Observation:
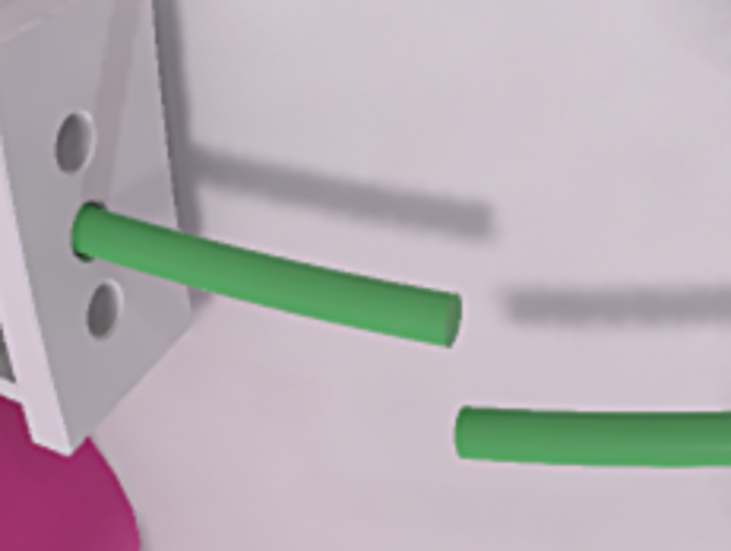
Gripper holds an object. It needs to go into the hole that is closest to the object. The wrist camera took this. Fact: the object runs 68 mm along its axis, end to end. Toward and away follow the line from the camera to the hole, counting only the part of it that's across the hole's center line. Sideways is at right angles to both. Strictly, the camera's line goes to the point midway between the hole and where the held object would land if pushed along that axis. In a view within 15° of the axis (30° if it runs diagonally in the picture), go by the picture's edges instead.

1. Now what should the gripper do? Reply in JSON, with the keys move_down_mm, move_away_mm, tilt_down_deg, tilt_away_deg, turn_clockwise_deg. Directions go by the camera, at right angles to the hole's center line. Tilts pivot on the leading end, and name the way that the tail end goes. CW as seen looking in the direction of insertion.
{"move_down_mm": -3.0, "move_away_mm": 3.1, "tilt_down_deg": 7, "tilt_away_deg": 6, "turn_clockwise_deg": 0}

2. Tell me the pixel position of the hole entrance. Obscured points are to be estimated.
(105, 310)

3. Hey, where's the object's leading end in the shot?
(464, 432)

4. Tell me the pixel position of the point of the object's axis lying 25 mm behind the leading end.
(717, 439)

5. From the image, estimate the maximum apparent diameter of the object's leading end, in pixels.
54 px

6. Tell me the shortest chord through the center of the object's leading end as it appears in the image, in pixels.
20 px

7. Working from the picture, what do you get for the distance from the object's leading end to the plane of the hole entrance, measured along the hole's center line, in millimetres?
44.6 mm

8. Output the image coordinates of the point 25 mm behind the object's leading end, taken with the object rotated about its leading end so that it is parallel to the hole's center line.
(718, 469)

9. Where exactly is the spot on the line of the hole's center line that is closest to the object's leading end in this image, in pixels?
(477, 406)

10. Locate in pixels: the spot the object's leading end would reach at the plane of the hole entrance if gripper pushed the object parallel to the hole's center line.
(85, 329)

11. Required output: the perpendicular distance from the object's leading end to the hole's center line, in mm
4.3 mm
